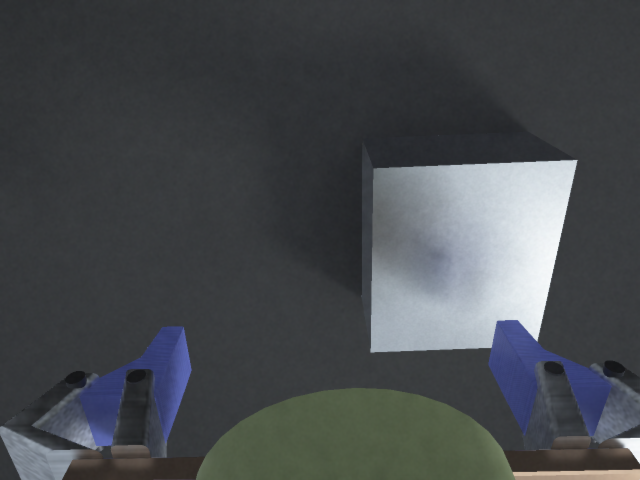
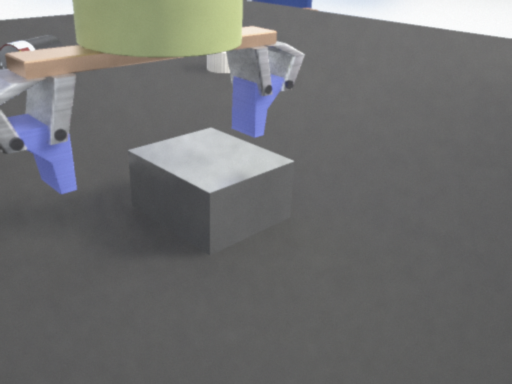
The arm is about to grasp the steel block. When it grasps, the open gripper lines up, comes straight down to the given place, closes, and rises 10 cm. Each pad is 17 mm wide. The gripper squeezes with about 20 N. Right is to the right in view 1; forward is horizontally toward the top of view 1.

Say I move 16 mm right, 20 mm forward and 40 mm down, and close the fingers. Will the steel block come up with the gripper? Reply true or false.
false

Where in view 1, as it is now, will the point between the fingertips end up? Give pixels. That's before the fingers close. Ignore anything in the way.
(380, 229)

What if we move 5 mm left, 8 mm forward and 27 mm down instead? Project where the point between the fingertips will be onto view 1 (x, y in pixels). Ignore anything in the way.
(323, 276)

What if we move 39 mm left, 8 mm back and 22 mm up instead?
(199, 425)

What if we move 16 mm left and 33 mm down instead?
(293, 287)

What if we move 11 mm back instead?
(339, 374)

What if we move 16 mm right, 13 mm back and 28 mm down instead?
(377, 323)

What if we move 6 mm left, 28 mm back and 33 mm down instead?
(320, 348)

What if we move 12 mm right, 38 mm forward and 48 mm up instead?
(425, 355)
